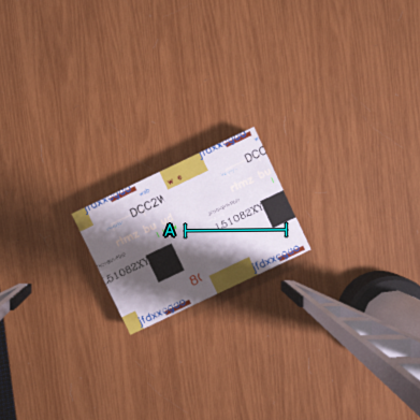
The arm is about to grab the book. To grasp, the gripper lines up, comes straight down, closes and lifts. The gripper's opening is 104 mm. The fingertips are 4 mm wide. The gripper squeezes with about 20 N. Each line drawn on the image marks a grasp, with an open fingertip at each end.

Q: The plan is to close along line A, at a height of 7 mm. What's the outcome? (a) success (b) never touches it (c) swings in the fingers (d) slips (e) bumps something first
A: e
